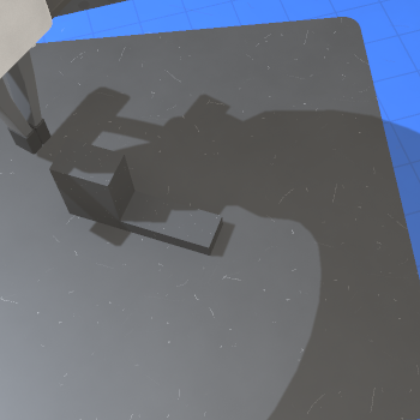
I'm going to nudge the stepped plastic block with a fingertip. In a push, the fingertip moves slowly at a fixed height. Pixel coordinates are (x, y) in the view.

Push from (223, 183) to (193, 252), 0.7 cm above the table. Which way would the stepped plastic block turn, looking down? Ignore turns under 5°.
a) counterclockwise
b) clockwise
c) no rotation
b
